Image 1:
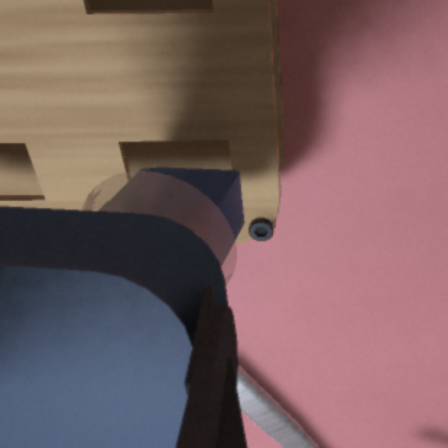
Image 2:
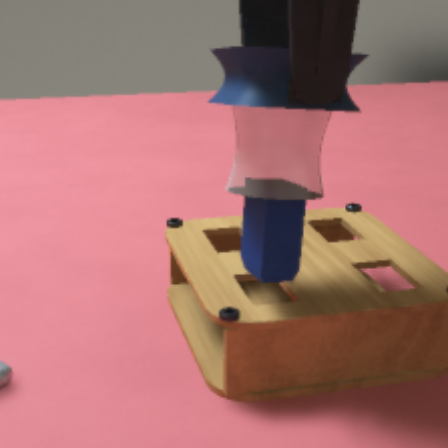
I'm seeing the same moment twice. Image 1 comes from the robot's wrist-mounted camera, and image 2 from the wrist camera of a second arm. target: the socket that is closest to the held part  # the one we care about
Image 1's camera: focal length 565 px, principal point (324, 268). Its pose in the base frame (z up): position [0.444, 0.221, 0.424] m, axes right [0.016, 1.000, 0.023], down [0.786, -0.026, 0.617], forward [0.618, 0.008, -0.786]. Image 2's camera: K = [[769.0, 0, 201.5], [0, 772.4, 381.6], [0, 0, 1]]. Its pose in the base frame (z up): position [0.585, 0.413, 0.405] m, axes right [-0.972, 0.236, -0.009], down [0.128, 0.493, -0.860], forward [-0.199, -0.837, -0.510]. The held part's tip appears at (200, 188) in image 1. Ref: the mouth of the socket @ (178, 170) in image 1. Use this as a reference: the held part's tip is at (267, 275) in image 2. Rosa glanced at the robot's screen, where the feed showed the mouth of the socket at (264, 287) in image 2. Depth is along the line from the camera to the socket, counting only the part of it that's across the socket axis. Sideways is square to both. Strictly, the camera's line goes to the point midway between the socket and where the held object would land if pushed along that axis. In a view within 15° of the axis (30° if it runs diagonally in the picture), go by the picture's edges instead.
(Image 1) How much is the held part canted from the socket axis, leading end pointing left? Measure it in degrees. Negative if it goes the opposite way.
-10.4

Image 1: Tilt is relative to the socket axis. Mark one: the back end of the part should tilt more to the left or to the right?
right

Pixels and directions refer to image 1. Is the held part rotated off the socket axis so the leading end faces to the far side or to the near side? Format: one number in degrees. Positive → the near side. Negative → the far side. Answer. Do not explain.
-1.5

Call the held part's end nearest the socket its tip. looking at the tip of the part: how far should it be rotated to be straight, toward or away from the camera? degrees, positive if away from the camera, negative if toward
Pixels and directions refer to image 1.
-1.5°

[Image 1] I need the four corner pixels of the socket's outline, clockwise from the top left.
(118, 141), (228, 140), (235, 197), (132, 198)

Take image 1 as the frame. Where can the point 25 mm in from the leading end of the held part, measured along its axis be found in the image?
(160, 241)

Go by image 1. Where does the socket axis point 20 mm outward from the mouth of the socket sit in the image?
(162, 215)

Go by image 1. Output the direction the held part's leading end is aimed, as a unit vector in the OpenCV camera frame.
[0.13, -0.53, 0.84]

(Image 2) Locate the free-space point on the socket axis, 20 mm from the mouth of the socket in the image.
(266, 229)

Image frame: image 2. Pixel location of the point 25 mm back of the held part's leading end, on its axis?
(274, 195)

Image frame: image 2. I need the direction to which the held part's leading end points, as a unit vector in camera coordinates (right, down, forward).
[-0.05, 0.93, 0.35]

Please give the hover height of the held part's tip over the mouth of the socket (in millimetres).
7.0

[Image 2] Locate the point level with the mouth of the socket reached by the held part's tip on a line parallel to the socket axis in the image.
(267, 295)

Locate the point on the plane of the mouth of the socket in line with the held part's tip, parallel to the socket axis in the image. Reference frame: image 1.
(204, 174)
